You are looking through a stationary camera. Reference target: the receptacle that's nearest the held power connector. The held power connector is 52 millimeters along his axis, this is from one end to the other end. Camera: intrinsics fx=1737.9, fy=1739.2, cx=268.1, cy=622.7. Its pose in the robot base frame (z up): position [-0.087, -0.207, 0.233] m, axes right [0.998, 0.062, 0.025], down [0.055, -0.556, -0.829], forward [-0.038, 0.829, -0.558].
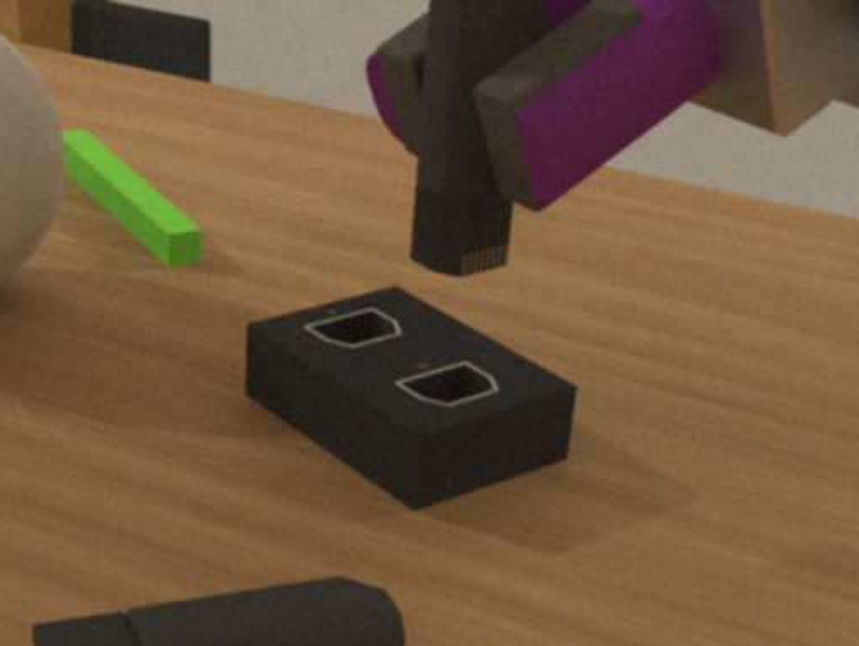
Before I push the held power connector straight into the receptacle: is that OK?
Yes. It's lined up and straight, so guide it straight in.
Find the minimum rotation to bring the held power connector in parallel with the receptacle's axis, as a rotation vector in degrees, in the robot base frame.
[0, 0, 0]
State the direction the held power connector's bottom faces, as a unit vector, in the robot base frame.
[0.00, 0.00, -1.00]
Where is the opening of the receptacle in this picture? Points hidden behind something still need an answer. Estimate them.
(451, 385)
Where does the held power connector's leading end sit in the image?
(463, 261)
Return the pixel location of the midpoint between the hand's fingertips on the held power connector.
(455, 129)
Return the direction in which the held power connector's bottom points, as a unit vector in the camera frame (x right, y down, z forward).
[-0.02, 0.83, 0.56]
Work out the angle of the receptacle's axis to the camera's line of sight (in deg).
64.2 deg
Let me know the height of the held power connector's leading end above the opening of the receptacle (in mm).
23 mm
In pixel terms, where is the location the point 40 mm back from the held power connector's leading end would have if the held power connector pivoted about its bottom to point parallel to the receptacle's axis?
(485, 19)
